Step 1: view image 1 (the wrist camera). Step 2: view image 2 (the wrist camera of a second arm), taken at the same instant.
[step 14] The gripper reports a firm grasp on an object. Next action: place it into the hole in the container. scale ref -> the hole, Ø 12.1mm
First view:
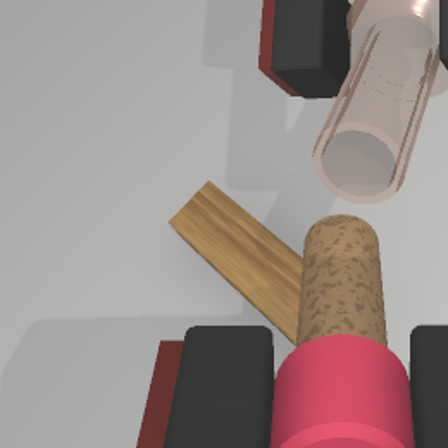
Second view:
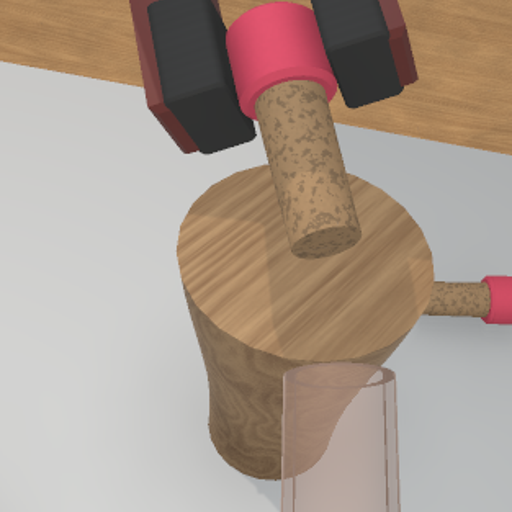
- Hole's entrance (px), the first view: (358, 163)
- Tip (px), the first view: (341, 245)
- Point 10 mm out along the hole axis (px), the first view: (343, 201)
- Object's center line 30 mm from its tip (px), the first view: (342, 418)
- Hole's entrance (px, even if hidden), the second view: (339, 376)
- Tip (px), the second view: (326, 243)
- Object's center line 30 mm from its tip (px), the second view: (283, 73)
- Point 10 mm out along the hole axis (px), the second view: (339, 304)
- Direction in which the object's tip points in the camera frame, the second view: [0.24, 0.85, -0.47]
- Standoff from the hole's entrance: 19.4 mm
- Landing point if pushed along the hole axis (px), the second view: (326, 377)
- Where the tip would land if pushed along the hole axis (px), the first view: (369, 167)
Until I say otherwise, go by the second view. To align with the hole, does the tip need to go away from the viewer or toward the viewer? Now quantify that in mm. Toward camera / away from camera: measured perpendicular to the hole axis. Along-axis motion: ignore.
Toward, 0.8 mm
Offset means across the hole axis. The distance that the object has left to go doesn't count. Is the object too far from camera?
Yes
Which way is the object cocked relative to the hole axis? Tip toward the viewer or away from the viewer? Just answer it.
Toward
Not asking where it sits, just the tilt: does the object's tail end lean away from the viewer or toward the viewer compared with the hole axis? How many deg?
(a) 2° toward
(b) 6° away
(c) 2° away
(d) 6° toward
c
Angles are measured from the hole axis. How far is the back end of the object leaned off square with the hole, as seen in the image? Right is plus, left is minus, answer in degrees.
-13°
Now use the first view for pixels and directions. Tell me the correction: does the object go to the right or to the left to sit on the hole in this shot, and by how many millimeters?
To the left, 1.9 millimeters
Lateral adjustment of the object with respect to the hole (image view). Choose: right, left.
Left
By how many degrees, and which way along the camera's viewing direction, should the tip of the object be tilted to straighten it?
4° toward the camera
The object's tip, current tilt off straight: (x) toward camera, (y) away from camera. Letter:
y
